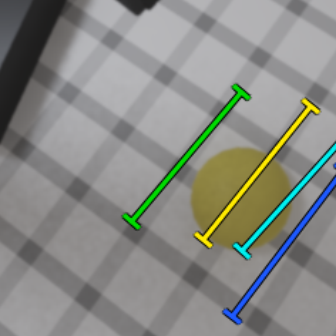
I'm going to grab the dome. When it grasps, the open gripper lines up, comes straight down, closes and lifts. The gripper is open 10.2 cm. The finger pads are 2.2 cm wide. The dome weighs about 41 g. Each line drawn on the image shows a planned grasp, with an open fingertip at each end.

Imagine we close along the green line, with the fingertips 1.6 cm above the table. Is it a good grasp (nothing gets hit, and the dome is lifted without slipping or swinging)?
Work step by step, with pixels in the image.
Open fingertips: (131, 221) and (241, 92)
Way in: clear.
Between the pads: nothing. They close 0.2 cm to the side of it.
Answer: No.
